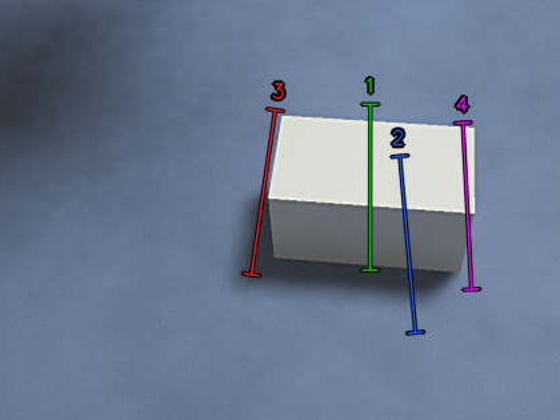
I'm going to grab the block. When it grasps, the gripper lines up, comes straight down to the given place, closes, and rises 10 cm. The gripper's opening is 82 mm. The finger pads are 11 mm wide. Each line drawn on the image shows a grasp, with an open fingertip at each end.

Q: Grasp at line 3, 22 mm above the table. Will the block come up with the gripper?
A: No.
